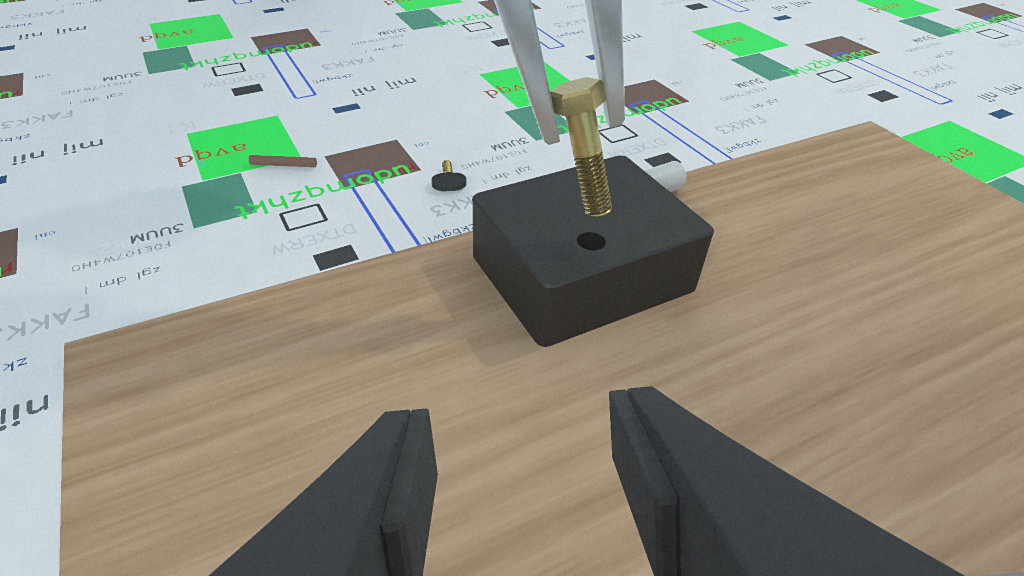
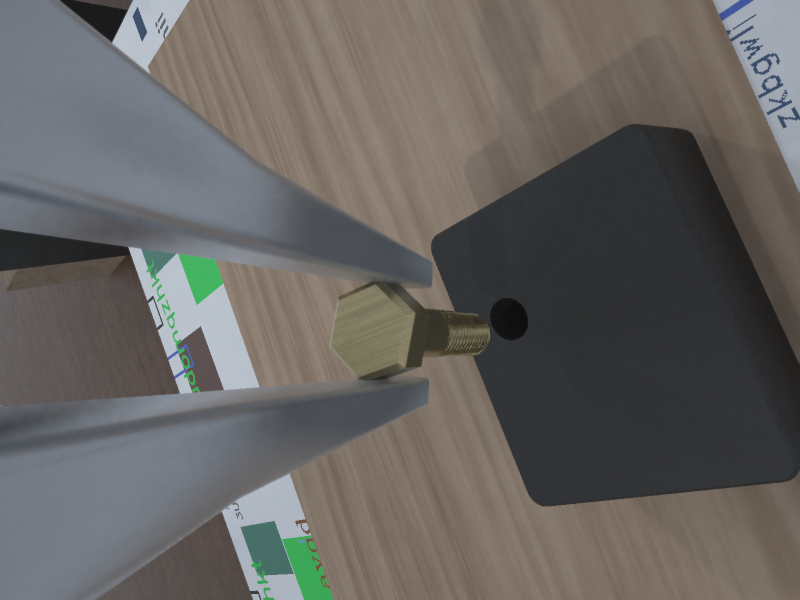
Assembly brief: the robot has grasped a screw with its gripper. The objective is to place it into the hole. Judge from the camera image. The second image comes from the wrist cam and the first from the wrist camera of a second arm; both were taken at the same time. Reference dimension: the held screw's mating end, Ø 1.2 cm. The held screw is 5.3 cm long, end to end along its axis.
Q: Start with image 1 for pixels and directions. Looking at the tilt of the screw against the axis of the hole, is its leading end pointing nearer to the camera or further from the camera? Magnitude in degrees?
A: nearer, 7°
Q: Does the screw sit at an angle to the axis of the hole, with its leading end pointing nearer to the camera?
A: yes
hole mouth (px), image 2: (508, 319)
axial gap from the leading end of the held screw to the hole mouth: 17.4 mm
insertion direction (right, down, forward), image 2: [0.66, -0.18, 0.73]
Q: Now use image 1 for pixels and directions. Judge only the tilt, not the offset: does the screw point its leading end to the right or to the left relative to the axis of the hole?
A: right
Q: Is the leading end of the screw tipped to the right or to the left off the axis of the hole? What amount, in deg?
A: right, 17°
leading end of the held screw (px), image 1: (598, 210)
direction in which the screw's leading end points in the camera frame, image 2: [0.51, 0.07, 0.86]
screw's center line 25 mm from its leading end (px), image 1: (588, 155)
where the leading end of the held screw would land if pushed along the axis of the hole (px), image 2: (504, 321)
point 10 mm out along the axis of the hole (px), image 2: (490, 326)
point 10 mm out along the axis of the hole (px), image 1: (594, 222)
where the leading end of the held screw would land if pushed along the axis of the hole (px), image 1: (593, 243)
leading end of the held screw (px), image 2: (471, 334)
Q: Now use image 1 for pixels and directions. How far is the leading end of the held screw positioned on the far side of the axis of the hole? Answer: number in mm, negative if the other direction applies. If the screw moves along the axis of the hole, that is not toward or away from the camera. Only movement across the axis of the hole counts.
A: -1.2
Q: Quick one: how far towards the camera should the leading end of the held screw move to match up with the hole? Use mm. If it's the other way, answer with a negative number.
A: -1.2
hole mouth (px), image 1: (591, 241)
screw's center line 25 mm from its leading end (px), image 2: (430, 333)
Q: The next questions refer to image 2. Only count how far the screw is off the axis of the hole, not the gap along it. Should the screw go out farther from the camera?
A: No
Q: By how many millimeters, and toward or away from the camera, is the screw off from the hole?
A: 1.7 mm away from the camera.
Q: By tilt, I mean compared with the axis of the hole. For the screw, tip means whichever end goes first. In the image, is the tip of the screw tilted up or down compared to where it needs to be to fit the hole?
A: down
